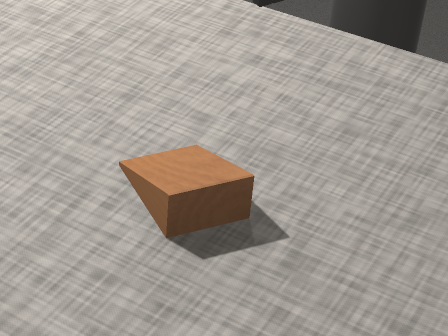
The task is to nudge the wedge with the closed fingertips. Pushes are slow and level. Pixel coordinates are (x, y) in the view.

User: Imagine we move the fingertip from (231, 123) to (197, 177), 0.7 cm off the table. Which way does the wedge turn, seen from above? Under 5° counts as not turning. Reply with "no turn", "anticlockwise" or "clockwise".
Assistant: anticlockwise
